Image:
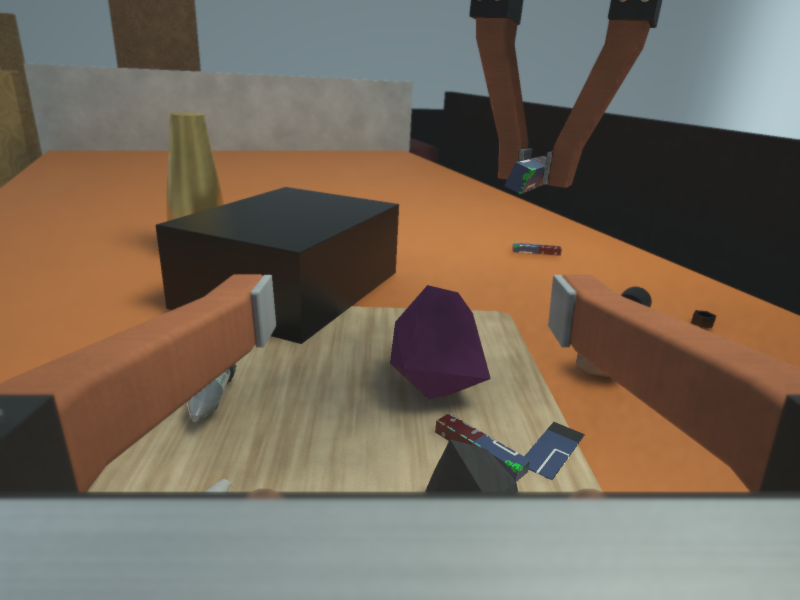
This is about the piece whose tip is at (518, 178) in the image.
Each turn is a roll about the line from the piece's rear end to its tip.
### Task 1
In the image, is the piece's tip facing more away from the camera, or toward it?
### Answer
Toward
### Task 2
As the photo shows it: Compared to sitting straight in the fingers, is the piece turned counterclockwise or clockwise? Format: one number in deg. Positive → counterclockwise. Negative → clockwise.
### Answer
-18
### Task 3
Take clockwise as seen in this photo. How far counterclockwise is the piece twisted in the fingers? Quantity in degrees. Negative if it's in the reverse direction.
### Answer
-18
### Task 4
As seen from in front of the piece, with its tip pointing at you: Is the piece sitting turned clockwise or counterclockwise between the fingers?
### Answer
Clockwise
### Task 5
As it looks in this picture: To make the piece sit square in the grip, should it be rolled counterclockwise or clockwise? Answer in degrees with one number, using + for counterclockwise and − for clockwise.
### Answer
18
